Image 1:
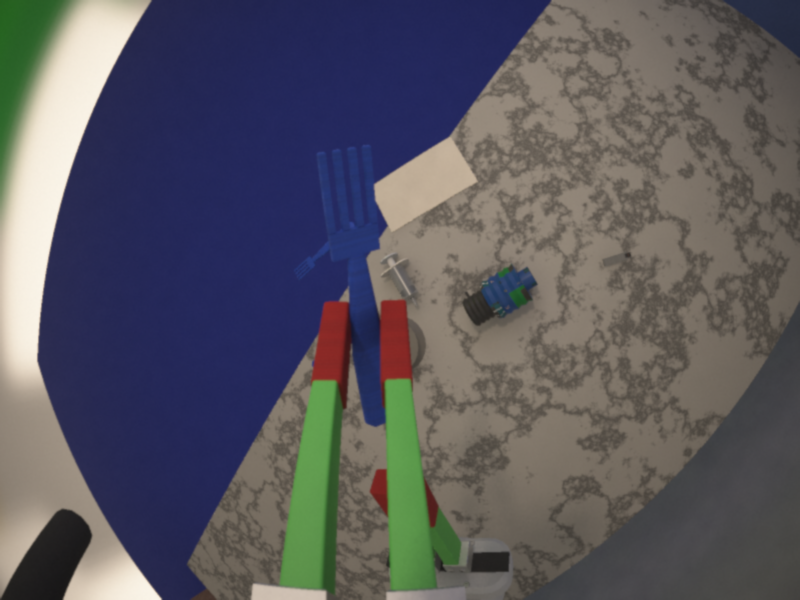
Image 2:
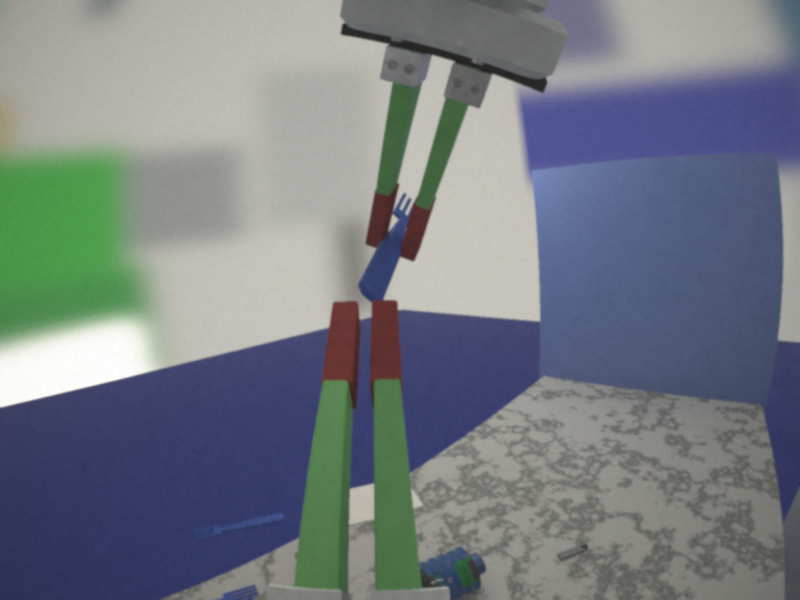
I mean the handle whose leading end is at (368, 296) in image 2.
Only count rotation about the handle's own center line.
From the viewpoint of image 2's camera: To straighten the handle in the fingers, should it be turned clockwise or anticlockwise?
Anticlockwise
